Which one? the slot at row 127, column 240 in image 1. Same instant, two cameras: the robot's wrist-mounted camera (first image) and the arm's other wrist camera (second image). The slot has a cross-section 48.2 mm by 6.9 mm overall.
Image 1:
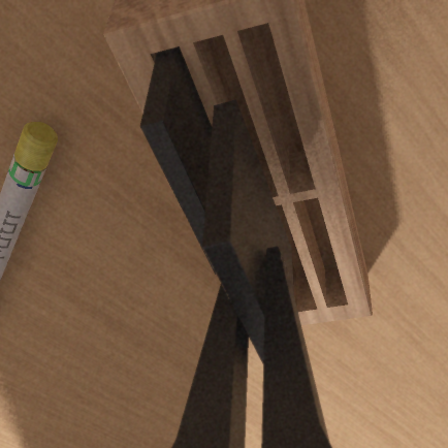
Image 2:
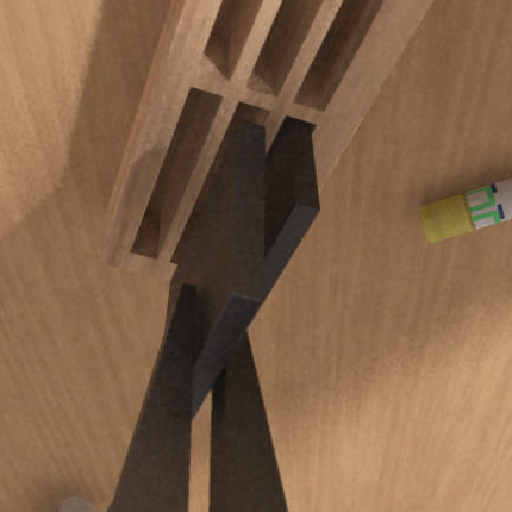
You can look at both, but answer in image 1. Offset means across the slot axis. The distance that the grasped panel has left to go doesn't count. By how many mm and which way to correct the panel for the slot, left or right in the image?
4.6 mm left
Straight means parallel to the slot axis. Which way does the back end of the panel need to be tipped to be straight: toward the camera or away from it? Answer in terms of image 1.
The back end needs to be tipped away from the camera.
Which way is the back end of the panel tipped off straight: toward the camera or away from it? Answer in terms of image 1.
The back end is tipped toward the camera.
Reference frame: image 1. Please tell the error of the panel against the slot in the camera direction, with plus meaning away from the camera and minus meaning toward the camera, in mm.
+5.4 mm
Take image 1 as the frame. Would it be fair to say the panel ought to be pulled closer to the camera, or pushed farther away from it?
pulled
